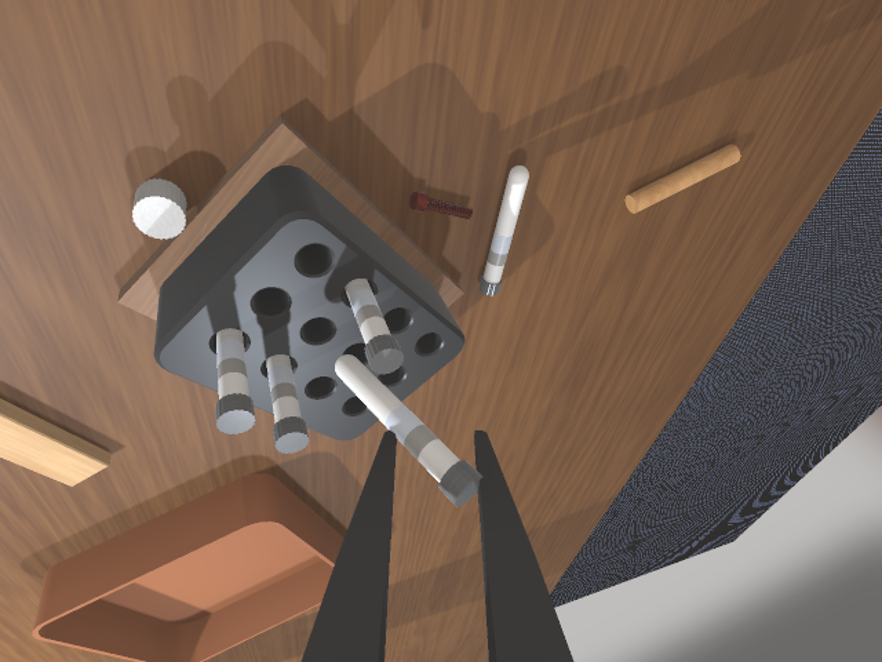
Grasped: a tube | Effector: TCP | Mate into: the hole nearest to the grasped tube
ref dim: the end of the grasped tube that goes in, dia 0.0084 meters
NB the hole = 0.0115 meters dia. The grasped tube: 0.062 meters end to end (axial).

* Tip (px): [340, 360]
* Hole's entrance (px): [318, 331]
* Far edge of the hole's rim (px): [321, 342]
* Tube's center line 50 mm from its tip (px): [438, 460]
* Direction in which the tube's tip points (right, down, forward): [-0.65, -0.53, 0.55]
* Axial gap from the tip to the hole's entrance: 16.6 mm
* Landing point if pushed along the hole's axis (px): [331, 329]
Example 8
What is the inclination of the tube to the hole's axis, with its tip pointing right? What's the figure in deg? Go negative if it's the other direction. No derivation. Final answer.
-20.7
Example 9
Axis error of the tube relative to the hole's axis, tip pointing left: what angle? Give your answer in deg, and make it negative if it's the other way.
20.7
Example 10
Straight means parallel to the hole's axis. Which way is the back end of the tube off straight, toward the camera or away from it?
Away from the camera, by 2.3°.
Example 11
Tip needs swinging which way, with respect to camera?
Away from the camera.
